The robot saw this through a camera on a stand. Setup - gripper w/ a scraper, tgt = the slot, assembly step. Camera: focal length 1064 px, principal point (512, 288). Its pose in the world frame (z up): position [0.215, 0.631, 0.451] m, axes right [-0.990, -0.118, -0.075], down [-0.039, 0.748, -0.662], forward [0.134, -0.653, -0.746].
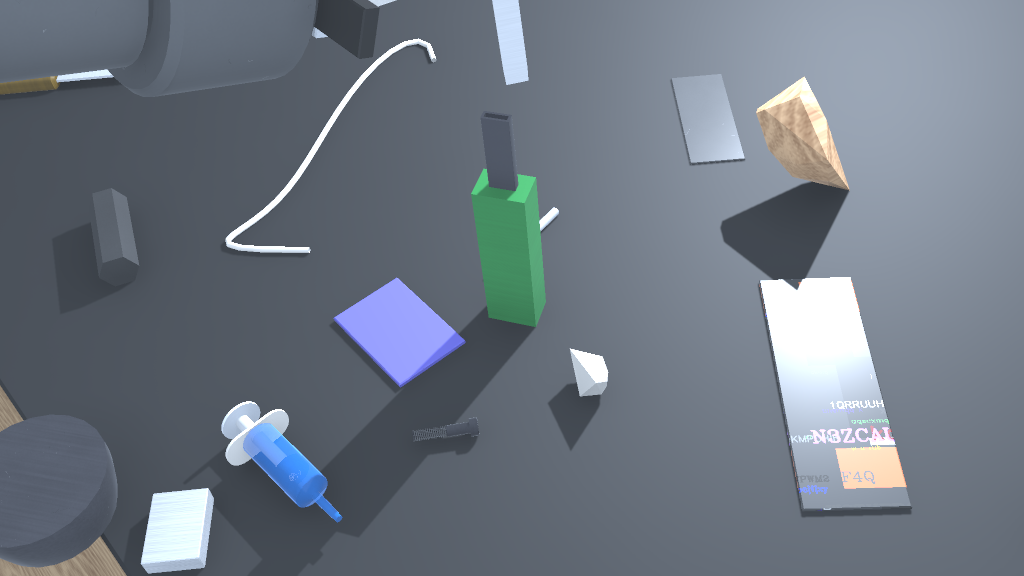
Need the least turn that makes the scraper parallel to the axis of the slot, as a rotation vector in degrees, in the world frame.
[3, -2, 0]

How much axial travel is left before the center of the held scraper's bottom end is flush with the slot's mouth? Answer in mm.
22.9 mm

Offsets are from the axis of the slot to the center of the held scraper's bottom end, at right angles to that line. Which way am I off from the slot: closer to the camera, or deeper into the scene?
Closer to the camera.

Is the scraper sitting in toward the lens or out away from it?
in

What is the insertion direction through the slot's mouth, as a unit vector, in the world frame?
[0.00, 0.00, -1.00]

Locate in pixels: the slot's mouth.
(496, 116)

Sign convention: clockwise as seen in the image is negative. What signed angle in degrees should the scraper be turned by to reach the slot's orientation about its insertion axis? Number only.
-27

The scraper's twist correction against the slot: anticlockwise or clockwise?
The twist correction is clockwise.

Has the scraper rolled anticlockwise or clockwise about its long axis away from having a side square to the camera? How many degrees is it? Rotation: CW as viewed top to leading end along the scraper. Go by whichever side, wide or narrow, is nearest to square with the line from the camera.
Anticlockwise, 4°

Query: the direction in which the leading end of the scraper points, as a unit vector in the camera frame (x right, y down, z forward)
[0.12, 0.62, 0.77]

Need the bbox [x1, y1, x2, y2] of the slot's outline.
[483, 112, 508, 120]

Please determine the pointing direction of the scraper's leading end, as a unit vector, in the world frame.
[-0.04, -0.05, -1.00]

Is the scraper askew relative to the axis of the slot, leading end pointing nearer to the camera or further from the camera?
Further

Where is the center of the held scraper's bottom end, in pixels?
(517, 82)

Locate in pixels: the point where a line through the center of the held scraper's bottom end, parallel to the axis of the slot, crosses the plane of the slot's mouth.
(520, 122)

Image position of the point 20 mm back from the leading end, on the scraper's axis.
(511, 46)

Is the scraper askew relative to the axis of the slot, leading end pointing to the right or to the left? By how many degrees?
Right, 3°

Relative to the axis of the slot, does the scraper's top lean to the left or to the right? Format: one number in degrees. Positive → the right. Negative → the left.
-3

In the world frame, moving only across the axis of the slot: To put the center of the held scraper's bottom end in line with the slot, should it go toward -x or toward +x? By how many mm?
+x, 12.0 mm
